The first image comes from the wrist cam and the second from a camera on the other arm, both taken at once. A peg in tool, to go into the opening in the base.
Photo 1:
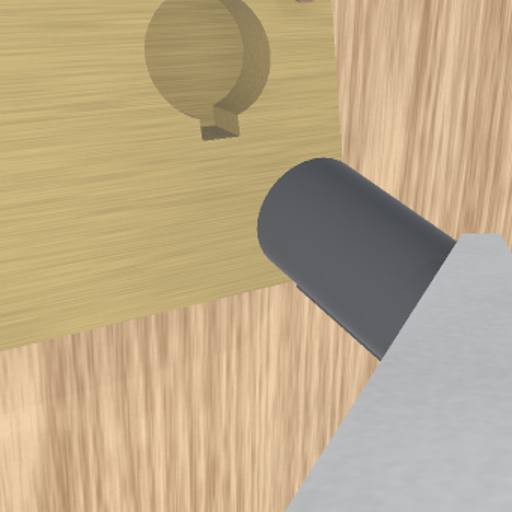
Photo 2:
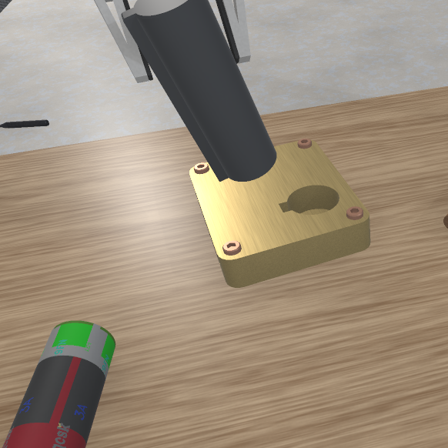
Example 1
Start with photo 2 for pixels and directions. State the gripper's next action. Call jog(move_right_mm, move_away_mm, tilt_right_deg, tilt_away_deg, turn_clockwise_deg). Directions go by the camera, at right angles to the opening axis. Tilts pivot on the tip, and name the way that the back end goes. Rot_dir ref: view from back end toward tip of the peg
jog(20.0, 8.0, 12, 9, 0)
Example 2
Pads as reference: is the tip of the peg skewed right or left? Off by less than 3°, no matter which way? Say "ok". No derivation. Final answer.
Right
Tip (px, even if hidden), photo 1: (310, 213)
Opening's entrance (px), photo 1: (210, 55)
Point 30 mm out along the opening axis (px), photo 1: (292, 77)
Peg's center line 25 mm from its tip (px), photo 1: (411, 293)
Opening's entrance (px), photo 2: (313, 199)
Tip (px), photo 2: (251, 163)
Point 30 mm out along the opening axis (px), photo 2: (303, 127)
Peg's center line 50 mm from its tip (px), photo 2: (178, 20)
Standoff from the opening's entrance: 23.5 mm
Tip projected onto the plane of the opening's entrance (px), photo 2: (263, 218)
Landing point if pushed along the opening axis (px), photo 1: (249, 181)
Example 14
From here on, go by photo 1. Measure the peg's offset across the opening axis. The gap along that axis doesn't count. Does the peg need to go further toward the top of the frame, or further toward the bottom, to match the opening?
Further toward the top
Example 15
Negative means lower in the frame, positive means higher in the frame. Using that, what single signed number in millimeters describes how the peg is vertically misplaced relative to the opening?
-17.0 mm
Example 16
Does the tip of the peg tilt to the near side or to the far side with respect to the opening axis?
Near side
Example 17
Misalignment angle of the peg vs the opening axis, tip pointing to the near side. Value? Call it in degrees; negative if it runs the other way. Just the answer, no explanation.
12
